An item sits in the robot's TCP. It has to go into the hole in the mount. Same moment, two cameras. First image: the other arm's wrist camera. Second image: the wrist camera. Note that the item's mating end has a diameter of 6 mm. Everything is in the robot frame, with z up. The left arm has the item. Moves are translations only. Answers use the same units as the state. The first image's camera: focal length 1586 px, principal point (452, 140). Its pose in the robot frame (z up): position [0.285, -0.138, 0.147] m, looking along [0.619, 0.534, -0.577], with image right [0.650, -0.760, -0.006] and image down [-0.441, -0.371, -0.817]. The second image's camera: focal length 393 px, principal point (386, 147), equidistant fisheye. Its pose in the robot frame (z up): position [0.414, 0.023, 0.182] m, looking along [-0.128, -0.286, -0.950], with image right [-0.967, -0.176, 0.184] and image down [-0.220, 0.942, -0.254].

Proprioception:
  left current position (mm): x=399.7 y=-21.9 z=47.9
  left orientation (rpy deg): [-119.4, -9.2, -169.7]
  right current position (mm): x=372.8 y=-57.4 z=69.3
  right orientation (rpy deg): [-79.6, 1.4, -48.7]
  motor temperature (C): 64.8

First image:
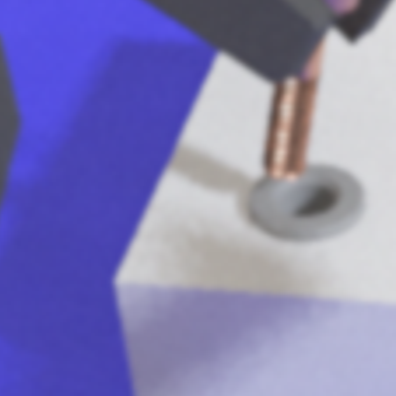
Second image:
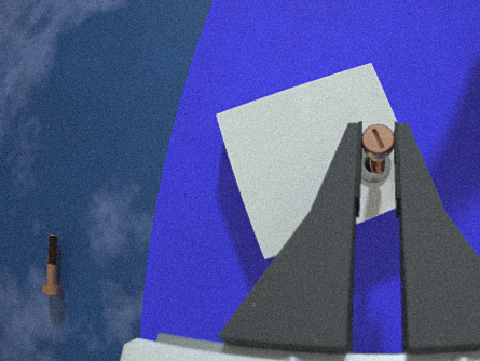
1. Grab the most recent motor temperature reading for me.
64.8 C

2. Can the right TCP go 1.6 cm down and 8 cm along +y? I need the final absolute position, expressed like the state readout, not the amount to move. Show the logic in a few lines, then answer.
Now at x=372.8 y=-57.4 z=69.3
Move by x=0.0 y=80.0 z=-16.0
x: 372.8 + 0.0 = 372.8
y: -57.4 + 80.0 = 22.6
z: 69.3 - 16.0 = 53.3
So: x=372.8 y=22.6 z=53.3

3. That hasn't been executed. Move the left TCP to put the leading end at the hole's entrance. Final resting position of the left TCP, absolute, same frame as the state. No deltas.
x=401.4 y=-24.2 z=43.6
